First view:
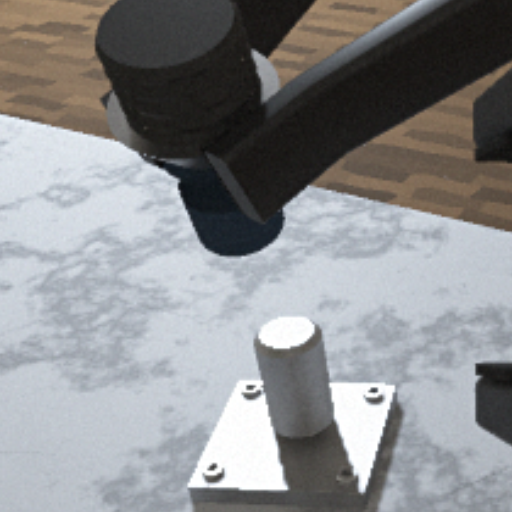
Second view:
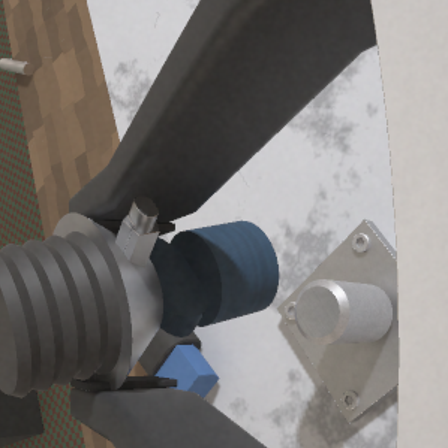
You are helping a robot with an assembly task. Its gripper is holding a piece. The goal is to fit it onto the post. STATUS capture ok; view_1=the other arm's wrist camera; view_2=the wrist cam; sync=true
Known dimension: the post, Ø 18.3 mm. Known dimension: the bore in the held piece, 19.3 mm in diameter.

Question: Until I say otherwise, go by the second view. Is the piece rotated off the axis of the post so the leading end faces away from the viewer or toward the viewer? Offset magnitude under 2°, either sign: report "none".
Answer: toward

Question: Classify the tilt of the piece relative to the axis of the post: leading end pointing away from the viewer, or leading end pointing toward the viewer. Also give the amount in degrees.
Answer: toward, 13°

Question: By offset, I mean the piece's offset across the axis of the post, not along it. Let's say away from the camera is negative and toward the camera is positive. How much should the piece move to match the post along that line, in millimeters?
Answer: +1.9 mm

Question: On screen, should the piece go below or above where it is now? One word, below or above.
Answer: below

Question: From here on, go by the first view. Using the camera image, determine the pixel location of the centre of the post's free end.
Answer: (286, 331)

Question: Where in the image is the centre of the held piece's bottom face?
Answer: (241, 223)

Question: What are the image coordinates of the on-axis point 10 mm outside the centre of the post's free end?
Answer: (281, 301)

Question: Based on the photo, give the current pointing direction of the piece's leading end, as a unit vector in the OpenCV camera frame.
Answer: [0.02, 0.60, 0.80]

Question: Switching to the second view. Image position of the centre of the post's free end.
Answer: (317, 311)

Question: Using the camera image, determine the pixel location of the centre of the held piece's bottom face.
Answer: (249, 266)

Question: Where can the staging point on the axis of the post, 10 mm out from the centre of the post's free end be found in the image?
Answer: (297, 311)

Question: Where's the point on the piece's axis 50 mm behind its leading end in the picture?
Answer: (59, 309)

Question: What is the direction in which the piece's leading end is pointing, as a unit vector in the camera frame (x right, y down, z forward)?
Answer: [0.88, -0.22, 0.42]

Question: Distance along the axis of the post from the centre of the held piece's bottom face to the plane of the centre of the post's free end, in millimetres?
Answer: 29.9 mm

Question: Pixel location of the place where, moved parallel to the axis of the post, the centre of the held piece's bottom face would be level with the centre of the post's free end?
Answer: (314, 273)

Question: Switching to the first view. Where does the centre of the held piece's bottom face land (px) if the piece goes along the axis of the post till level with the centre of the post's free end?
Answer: (260, 318)
